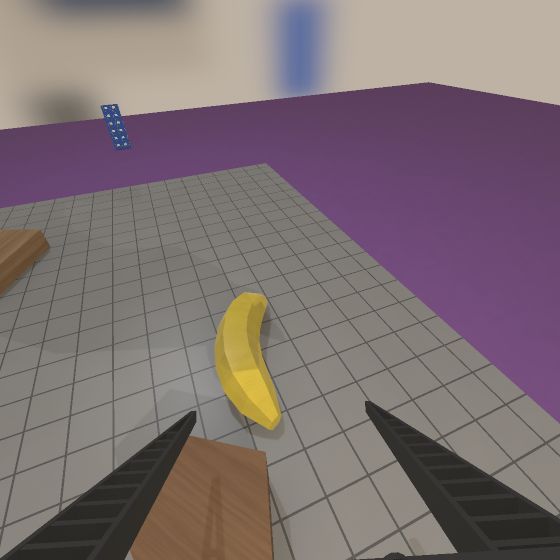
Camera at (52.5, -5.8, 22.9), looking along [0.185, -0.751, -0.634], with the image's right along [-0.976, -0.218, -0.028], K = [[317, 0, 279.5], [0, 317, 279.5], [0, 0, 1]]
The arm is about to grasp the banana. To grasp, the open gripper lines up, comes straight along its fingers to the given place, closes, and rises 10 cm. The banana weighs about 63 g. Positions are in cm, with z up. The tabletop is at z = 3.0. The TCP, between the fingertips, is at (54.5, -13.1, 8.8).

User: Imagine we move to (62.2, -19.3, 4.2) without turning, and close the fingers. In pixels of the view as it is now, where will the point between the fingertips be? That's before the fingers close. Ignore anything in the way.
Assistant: (200, 346)

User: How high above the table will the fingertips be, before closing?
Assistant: 1.2 cm

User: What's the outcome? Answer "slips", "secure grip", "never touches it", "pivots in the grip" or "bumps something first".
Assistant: bumps something first

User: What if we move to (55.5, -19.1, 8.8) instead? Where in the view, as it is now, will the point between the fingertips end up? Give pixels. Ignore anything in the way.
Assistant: (285, 317)

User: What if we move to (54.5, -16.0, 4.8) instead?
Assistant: (292, 400)

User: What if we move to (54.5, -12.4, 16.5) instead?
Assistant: (269, 301)

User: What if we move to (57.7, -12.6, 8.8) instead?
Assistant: (213, 409)

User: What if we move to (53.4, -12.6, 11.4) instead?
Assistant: (302, 394)

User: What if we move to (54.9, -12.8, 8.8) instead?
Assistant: (271, 416)

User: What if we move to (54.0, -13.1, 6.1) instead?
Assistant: (291, 439)

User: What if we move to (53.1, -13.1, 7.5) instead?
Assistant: (310, 430)
